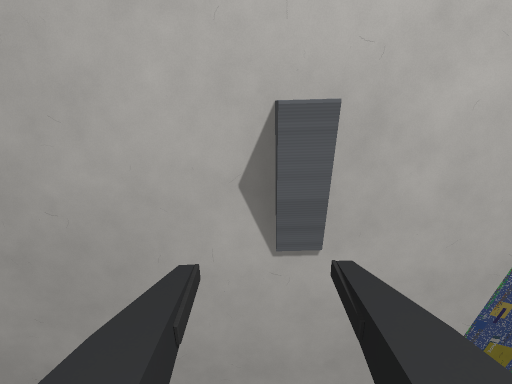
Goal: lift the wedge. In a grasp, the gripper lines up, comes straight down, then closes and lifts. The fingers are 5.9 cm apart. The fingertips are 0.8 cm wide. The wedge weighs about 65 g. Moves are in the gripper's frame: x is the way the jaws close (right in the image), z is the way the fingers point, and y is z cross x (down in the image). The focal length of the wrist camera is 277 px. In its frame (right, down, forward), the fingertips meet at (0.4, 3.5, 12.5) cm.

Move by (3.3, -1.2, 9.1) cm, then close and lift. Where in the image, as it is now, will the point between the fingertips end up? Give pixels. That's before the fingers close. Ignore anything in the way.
(305, 183)

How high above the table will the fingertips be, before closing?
0.5 cm

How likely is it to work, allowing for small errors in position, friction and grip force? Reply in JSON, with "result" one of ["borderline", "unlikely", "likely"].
{"result": "likely"}
